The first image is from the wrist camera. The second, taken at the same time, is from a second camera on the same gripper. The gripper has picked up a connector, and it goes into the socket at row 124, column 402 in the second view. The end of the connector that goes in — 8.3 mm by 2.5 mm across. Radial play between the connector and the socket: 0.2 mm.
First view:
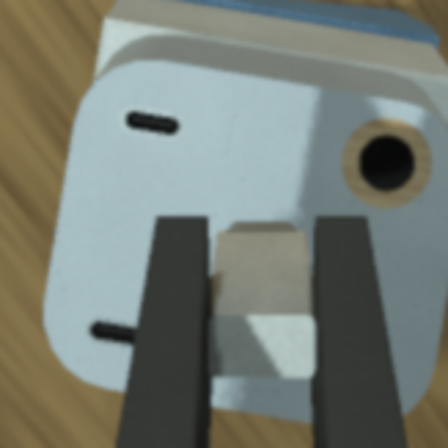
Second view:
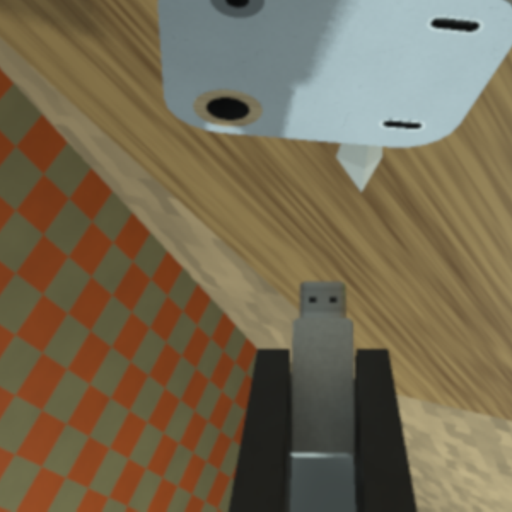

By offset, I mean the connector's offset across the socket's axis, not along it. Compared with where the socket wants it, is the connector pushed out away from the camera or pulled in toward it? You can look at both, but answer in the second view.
Pulled in
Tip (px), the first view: (261, 230)
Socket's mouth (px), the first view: (152, 123)
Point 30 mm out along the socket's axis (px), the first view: (127, 193)
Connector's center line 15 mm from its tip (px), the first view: (261, 287)
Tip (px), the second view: (322, 283)
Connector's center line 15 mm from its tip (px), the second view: (322, 371)
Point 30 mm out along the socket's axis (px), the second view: (413, 260)
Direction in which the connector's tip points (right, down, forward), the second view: [0.00, -0.84, 0.54]
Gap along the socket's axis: 0.0353 m
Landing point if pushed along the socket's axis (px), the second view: (322, 118)
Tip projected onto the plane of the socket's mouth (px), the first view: (261, 140)

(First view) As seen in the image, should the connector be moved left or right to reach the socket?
Left

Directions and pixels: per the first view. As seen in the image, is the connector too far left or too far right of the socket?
Too far right
